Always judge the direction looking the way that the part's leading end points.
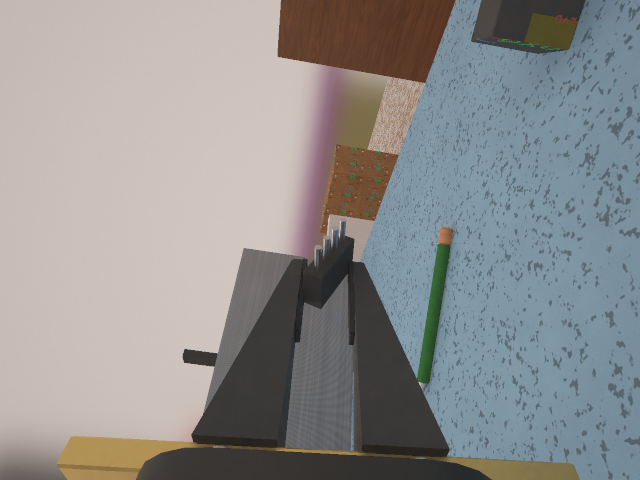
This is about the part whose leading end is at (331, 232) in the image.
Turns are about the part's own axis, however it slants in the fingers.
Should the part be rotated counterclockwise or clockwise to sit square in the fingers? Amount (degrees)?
Clockwise, 26.1°
